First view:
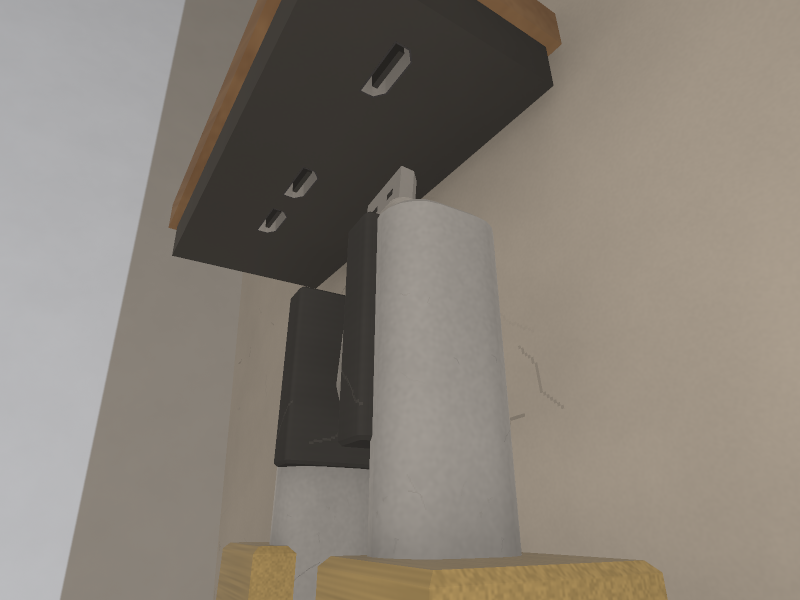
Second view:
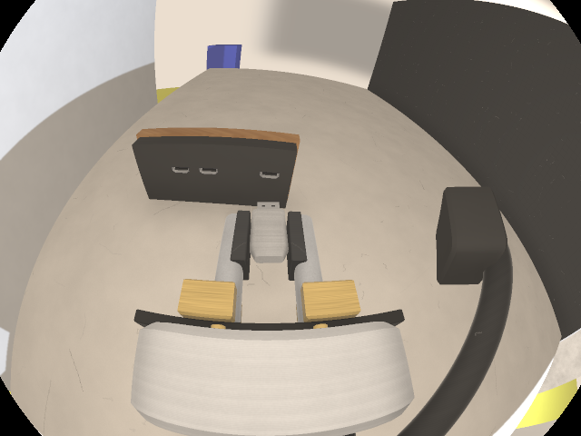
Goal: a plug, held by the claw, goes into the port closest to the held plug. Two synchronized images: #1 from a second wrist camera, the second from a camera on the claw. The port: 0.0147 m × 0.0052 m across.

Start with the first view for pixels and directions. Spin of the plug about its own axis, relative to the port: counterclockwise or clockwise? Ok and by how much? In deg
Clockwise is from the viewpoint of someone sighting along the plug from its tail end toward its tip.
counterclockwise, 4°
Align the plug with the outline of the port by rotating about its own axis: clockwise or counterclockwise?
clockwise
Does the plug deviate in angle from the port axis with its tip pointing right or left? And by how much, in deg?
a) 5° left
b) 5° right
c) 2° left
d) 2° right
b
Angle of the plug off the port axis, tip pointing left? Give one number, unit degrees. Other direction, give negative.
-5
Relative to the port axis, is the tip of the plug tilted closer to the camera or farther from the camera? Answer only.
farther
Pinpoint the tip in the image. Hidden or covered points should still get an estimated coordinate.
[393, 190]
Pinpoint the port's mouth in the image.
[387, 73]
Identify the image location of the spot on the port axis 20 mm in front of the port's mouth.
[389, 145]
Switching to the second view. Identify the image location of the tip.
[268, 204]
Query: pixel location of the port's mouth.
[269, 175]
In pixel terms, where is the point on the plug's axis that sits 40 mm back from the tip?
[269, 252]
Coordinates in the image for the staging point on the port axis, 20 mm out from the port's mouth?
[268, 192]
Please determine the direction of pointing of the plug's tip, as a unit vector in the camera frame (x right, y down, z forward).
[-0.10, -0.65, 0.75]
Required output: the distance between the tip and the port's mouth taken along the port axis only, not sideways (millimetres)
31 mm
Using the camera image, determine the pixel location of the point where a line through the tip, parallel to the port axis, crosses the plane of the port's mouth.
[269, 176]
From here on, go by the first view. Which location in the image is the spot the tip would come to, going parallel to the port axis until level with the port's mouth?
[390, 75]
